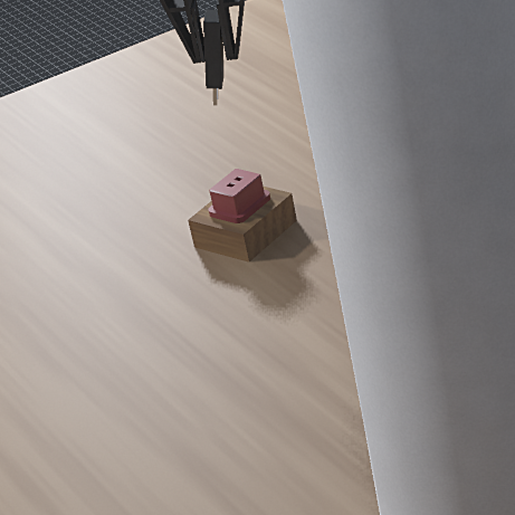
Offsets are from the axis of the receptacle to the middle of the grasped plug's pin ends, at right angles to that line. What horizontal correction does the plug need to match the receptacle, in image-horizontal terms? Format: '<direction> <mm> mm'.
right 0.8 mm

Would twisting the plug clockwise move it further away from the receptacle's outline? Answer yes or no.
No

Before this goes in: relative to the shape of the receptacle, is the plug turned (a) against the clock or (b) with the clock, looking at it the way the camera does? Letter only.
a

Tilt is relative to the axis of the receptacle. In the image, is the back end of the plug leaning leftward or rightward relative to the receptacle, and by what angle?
Rightward, 8.8°

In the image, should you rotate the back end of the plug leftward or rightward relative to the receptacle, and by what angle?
Leftward, 8.8°

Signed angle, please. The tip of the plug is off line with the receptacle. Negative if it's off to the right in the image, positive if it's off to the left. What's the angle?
8.8°
